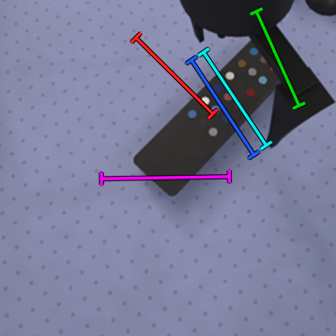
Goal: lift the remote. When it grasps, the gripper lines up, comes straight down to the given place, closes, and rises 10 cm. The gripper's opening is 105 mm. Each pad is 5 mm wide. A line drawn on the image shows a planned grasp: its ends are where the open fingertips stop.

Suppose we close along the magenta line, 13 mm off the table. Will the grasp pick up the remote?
No
